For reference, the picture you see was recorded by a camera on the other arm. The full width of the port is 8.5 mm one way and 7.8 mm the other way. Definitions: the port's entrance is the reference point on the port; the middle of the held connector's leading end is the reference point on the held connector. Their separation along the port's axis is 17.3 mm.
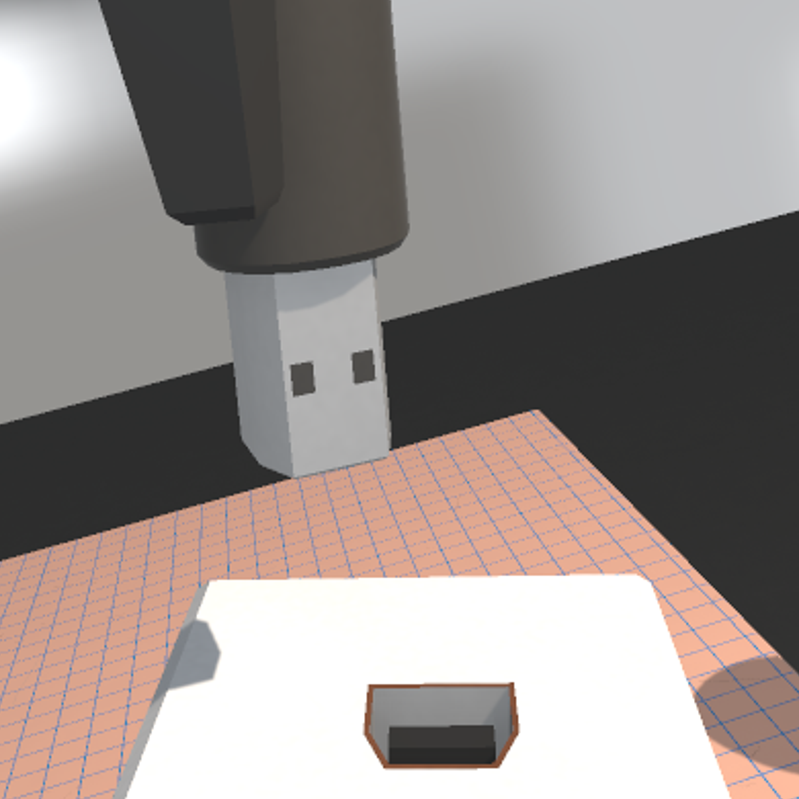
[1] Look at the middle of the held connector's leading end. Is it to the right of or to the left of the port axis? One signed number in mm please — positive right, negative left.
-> -6.5

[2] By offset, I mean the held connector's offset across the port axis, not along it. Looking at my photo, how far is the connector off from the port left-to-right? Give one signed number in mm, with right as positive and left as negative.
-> -6.5 mm

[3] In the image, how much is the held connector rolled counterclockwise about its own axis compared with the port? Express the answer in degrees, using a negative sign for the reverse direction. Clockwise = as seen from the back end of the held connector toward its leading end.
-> 22.4

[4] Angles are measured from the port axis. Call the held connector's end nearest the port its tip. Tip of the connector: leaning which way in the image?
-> Right

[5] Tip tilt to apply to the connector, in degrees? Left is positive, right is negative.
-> +3.1°

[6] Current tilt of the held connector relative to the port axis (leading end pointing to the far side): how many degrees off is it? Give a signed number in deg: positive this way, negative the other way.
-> 1.2

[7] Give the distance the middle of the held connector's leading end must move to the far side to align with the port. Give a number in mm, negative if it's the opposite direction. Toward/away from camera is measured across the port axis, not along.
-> -0.4
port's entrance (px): (441, 724)
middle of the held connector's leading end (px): (323, 449)
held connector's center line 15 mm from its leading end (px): (299, 197)
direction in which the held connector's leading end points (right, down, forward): [0.08, 0.99, 0.14]
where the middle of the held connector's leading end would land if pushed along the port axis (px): (333, 724)
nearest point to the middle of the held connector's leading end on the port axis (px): (433, 447)
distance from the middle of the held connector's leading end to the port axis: 6.5 mm
